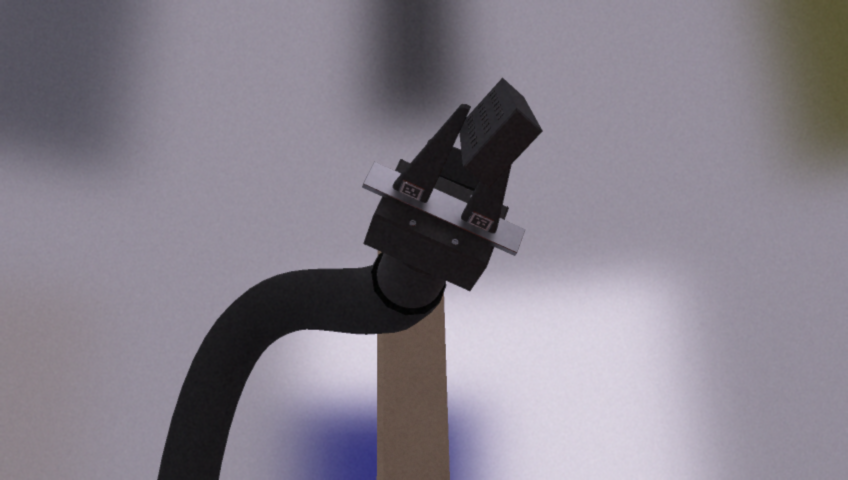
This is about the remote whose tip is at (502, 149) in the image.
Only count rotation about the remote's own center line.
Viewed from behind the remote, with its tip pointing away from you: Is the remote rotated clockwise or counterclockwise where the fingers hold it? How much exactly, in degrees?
18° counterclockwise
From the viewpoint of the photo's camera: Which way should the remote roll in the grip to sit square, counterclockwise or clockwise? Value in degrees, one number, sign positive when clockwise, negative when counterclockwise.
-18
